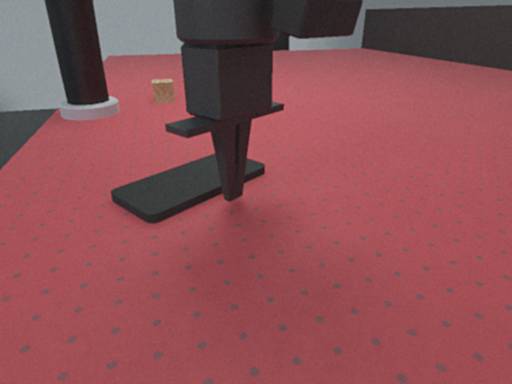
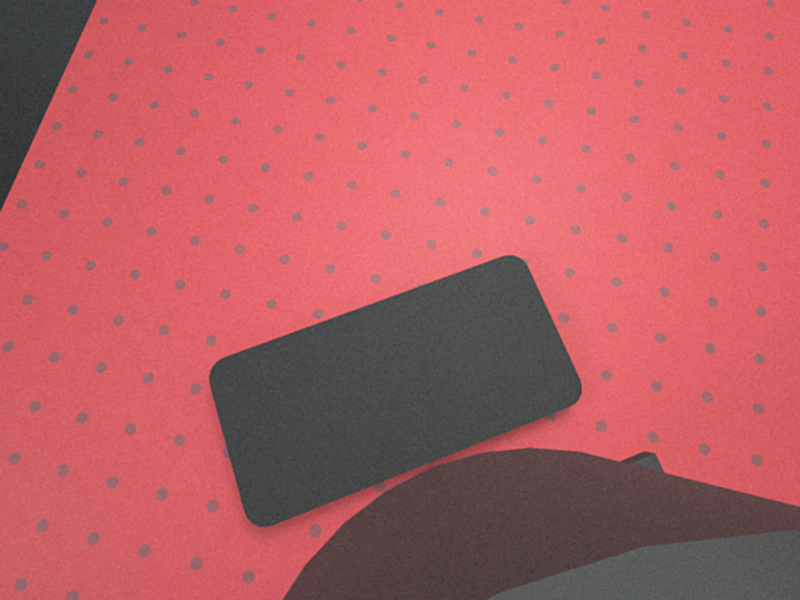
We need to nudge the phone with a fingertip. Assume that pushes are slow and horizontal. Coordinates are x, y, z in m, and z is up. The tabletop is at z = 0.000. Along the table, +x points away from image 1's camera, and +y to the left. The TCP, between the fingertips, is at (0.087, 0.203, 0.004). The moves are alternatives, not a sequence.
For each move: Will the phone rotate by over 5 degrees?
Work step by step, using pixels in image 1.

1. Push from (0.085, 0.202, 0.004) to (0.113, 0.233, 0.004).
Center of mass: (194, 180)
Path: (234, 198) to (203, 185)
Looking along the push, its line passes 0.001 m left of the center of mass.
That leaves almost no lever to turn it.
Answer: No.

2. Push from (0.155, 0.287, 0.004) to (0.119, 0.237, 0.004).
Center of mass: (194, 180)
Path: (156, 167) to (199, 182)
The line of the push goes through the center of mass.
That leaves almost no lever to turn it.
Answer: No.
